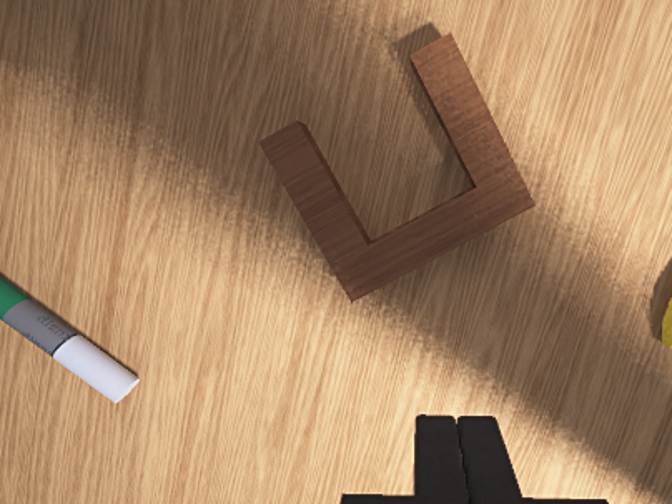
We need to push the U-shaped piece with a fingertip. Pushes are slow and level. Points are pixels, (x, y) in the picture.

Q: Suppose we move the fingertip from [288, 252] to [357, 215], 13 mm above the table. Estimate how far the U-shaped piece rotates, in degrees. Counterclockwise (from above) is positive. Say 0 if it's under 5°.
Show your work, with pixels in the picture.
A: In the picture, it goes mostly right.
The center of mass is at [407, 189].
The push's line passes through the center of mass.
Pushing right, through the center of mass, slides it with almost no turn.
Answer: 0
